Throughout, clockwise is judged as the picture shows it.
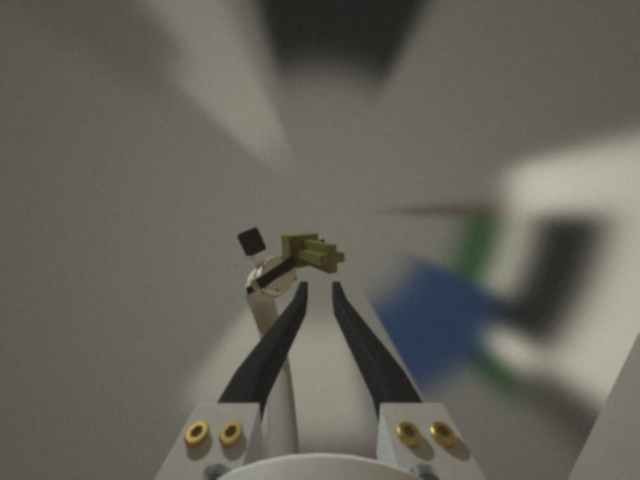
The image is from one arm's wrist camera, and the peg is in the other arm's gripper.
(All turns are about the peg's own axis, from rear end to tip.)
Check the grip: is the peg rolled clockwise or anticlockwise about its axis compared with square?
clockwise
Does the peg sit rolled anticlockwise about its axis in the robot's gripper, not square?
no
